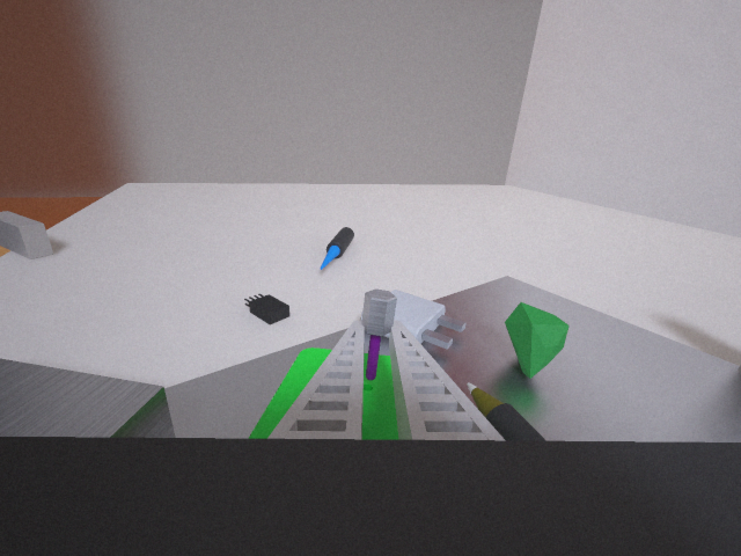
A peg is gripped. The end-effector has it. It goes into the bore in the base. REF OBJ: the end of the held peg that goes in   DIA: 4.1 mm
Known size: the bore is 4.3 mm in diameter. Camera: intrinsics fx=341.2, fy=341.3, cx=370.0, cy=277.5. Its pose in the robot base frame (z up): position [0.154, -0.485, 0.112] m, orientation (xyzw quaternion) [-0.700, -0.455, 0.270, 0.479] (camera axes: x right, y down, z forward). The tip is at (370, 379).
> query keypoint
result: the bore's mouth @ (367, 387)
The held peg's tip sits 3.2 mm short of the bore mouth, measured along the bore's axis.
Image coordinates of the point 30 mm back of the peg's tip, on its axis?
(379, 307)
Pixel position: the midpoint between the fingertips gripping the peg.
(376, 332)
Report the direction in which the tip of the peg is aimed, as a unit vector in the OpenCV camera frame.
[-0.11, 0.94, 0.32]
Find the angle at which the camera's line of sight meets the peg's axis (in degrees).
55°
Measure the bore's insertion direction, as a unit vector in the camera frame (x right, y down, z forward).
[-0.07, 0.96, 0.28]
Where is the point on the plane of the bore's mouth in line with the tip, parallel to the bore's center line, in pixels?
(369, 386)
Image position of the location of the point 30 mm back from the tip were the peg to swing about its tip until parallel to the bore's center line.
(376, 305)
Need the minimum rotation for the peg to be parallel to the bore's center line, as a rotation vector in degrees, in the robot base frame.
[1, -4, 0]
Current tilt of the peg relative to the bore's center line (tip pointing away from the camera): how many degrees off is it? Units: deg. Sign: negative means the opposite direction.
3
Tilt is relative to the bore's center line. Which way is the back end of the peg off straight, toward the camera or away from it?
Toward the camera, by 3°.
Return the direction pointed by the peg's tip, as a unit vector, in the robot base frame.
[0.04, -0.08, -1.00]
